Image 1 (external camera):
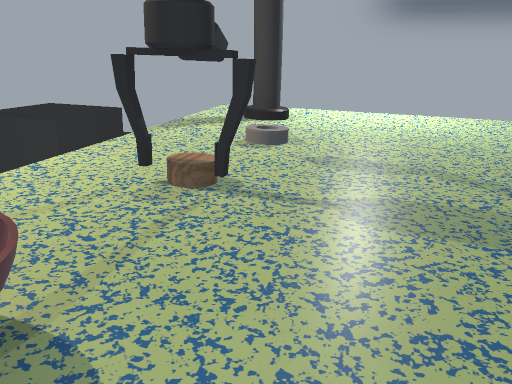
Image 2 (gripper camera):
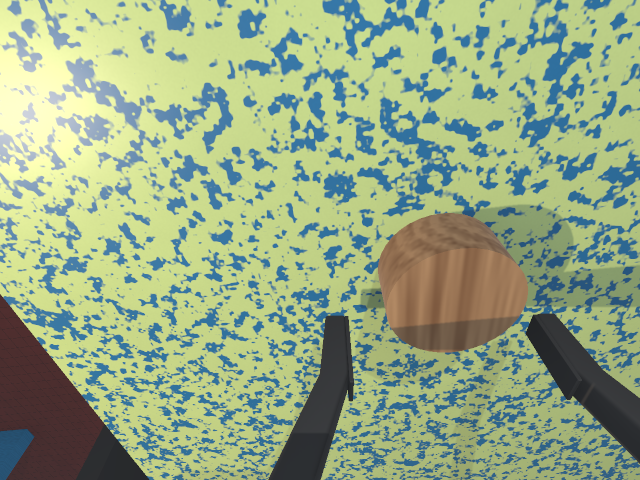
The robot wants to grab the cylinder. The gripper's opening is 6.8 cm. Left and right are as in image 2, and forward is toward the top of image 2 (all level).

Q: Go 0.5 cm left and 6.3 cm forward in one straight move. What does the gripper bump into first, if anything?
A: Nothing
